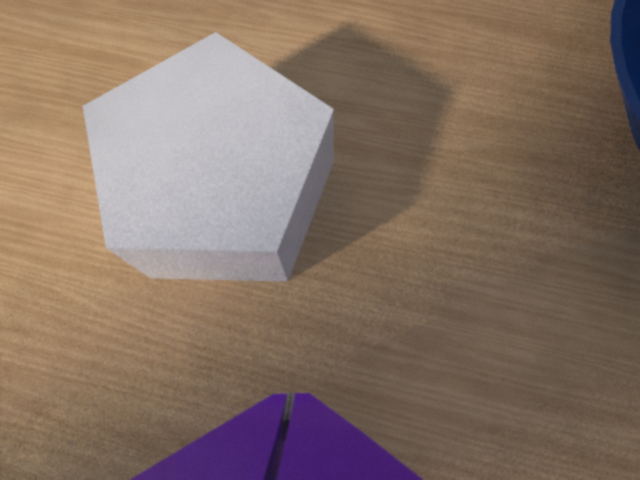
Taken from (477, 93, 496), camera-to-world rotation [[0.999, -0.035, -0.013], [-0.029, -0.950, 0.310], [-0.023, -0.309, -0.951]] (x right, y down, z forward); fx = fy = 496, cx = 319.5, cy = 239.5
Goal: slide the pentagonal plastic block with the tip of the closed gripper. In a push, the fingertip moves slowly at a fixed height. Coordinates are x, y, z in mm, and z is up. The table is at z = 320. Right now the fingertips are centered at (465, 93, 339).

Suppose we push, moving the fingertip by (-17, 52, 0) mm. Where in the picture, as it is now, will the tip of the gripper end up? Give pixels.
(238, 240)

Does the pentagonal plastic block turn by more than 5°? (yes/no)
no
